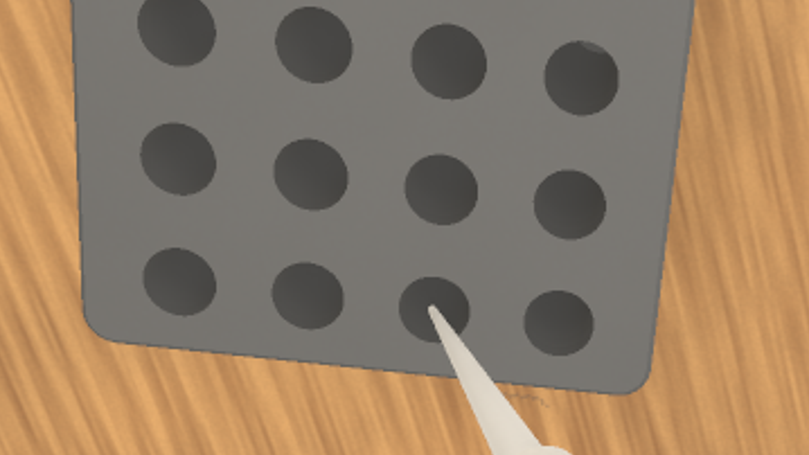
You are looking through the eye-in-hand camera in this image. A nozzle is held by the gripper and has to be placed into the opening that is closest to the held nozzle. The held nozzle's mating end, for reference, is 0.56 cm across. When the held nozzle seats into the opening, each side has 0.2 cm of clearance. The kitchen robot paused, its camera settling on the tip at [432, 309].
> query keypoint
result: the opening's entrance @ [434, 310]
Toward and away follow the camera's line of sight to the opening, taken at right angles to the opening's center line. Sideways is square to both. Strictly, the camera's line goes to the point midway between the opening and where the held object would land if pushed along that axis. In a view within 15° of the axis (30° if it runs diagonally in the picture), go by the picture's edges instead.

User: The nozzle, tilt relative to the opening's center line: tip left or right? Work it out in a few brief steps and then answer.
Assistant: Tip at [432, 309]
30 mm back along its center line: [488, 403]
If it were straight, that would be at [388, 398]
The difference has a component of 91.7 px right
At about 8.85 px/mm, that's 91.7 / 8.85 = 10.4 mm
Its tail end leans asin(10.4 / 30) = 20° that way, so its tip points left
Answer: left

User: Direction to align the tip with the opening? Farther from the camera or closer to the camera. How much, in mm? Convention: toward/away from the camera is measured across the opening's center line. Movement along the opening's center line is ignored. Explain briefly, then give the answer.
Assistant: Tip at [432, 309], opening at [434, 310]
Gap along the axis ≈ 3.0 mm
Pushed straight in, it lands at [435, 301]
Its miss has a component of 8.1 px closer to the camera
Scale that way ≈ 6.83 px/mm
Offset = 8.1 / 6.83 = 1.2 mm
Answer: 1.2 mm farther

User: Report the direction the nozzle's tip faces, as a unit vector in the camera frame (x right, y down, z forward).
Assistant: [-0.40, -0.38, 0.83]

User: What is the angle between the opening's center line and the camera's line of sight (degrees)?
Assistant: 22
